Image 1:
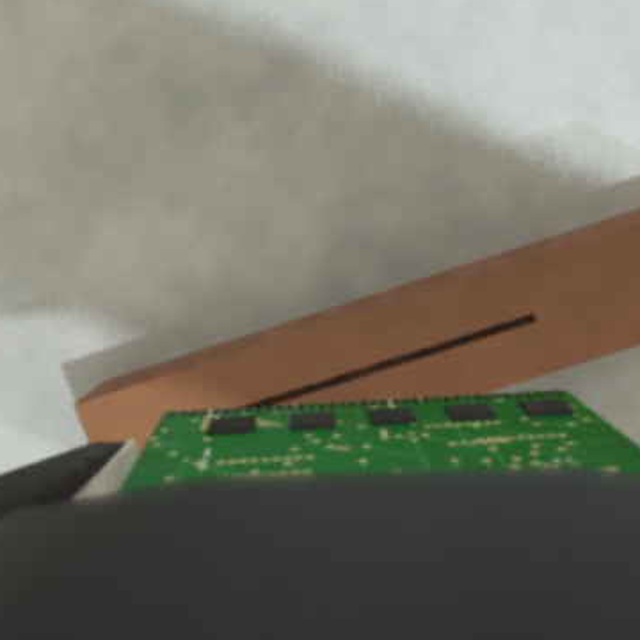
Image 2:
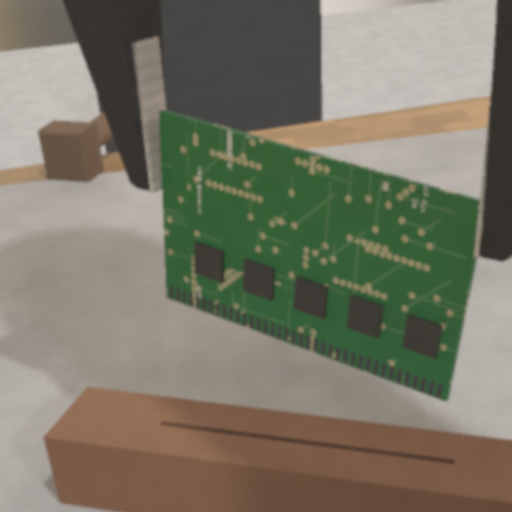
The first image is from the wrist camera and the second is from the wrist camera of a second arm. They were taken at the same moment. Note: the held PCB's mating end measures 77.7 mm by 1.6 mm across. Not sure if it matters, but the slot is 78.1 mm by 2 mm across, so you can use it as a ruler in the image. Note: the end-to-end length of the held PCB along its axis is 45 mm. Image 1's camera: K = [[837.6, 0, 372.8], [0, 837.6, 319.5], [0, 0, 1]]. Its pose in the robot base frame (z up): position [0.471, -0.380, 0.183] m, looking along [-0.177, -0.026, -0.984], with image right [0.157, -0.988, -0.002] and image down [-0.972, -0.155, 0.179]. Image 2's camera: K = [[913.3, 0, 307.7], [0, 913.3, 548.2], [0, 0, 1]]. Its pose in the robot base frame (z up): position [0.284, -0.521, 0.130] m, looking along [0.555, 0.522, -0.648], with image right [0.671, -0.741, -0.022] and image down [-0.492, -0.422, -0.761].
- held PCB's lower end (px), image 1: (368, 404)
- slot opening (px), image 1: (369, 370)
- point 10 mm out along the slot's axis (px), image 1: (369, 381)
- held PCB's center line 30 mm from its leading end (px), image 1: (385, 453)
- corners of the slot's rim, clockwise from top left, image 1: (211, 416), (528, 315), (531, 323), (214, 424)
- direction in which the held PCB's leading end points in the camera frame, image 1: [-0.09, -0.16, 0.98]
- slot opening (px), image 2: (302, 441)
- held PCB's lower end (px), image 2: (299, 345)
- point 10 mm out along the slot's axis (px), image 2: (301, 408)
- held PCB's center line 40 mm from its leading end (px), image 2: (310, 175)
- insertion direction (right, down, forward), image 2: [0.02, 0.76, 0.65]
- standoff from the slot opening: 27.3 mm
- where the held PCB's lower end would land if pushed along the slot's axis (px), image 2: (302, 442)
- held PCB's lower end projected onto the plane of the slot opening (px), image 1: (369, 370)
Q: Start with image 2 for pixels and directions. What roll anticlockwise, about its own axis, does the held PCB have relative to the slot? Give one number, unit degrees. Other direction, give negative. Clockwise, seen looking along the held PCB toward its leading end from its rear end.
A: -16
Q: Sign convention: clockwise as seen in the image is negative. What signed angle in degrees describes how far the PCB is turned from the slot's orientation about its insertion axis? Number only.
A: -16
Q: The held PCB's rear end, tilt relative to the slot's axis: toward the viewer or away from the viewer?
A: toward
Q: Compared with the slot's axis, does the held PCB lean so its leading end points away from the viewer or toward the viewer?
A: away
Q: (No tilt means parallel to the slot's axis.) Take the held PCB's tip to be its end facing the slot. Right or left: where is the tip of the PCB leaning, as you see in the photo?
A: left
